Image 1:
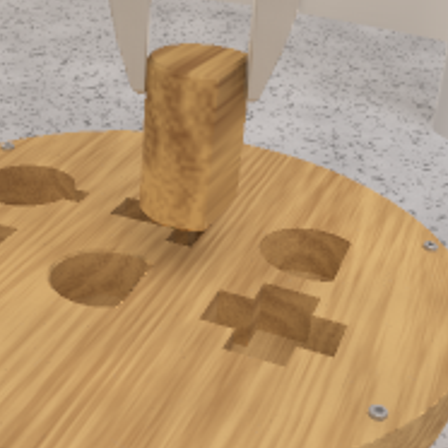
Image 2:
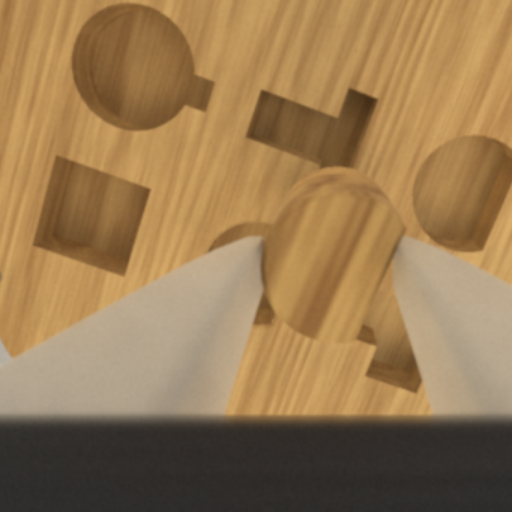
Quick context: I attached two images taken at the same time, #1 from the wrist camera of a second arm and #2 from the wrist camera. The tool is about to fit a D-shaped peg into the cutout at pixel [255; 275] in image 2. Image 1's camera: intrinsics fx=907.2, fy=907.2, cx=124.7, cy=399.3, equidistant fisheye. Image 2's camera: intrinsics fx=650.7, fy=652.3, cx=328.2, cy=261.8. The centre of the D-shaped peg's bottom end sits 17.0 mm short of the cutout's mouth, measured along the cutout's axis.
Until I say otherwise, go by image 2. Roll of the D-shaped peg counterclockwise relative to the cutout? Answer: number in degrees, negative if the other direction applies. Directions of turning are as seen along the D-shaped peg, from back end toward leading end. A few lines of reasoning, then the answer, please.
Across its leading end, its midline runs from (297, 209) to (375, 241)
Matched to the cutout, that would run from (296, 211) to (376, 239)
So it's rolled about 3° clockwise
=> -3
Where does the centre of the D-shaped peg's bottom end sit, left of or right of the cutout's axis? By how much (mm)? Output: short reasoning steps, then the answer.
Leading end at (336, 225), cutout at (255, 275)
Gap along the axis ≈ 17.0 mm
Pushed straight in, it lands at (336, 215)
Its miss has a component of 80.8 px right
Scale that way ≈ 2.98 px/mm
Offset = 80.8 / 2.98 = 27.1 mm
=> 27.1 mm right
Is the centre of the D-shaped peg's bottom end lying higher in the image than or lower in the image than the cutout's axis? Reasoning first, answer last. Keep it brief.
Leading end at (336, 225), cutout at (255, 275)
Gap along the axis ≈ 17.0 mm
Pushed straight in, it lands at (336, 215)
Its miss has a component of 59.9 px up in the image
Scale that way ≈ 2.92 px/mm
Offset = 59.9 / 2.92 = 20.5 mm
=> Higher
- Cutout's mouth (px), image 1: (105, 276)
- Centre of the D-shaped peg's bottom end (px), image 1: (192, 208)
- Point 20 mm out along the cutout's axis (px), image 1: (107, 221)
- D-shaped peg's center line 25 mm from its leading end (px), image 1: (198, 139)
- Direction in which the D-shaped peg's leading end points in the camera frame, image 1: [-0.04, 0.78, 0.62]
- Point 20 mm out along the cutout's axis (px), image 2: (249, 292)
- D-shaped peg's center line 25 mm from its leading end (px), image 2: (337, 243)
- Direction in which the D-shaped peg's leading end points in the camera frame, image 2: [0.00, -0.25, 0.97]
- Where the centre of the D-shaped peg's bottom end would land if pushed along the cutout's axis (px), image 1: (188, 252)
